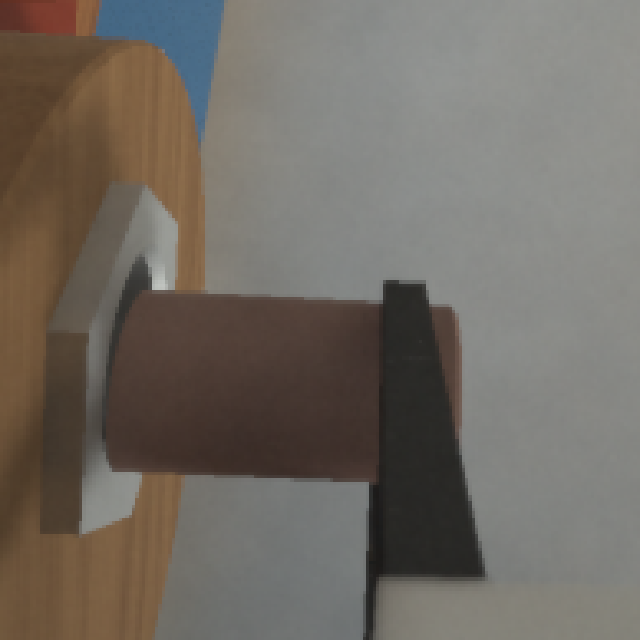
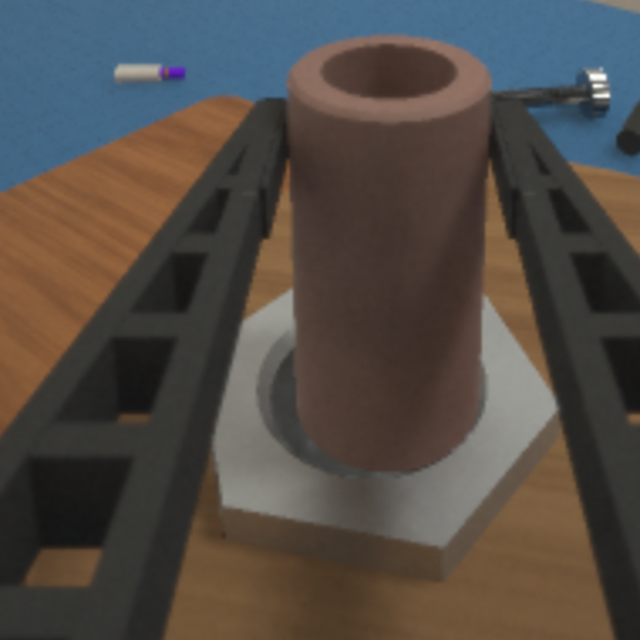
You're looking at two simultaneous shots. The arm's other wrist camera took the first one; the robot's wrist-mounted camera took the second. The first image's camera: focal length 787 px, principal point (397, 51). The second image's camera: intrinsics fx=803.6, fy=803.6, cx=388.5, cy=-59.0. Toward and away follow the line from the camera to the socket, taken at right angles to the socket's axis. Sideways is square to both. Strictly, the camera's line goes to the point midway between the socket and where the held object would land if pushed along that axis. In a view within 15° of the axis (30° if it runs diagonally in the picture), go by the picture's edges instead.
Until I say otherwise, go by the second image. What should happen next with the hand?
Move the grasped pipe 2 mm left and 3 mm away from the camera. Then slide it straight in.
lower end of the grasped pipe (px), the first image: (134, 376)
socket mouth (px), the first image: (138, 352)
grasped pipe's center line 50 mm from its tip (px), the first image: (433, 391)
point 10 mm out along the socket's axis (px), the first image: (197, 354)
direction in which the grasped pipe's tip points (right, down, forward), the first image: [-1.00, -0.06, -0.04]
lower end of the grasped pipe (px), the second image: (387, 392)
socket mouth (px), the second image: (372, 377)
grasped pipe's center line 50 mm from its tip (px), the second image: (389, 90)
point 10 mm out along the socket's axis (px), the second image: (372, 322)
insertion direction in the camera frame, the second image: [0.00, 0.97, 0.24]
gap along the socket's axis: 0 mm
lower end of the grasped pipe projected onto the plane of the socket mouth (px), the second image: (387, 393)
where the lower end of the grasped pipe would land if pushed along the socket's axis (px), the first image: (132, 376)
